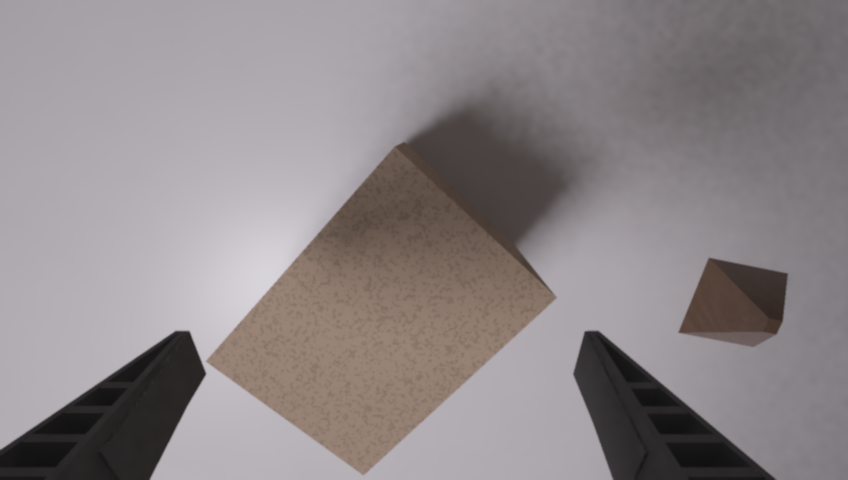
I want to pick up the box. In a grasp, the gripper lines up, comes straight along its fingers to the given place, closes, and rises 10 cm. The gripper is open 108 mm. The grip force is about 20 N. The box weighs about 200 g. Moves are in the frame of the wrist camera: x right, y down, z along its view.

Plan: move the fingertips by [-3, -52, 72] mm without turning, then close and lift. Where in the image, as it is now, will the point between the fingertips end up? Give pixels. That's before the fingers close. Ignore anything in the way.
[396, 197]

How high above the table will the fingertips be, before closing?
40 mm

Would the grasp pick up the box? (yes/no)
no

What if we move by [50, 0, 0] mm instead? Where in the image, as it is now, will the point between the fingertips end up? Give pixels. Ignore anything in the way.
[563, 353]
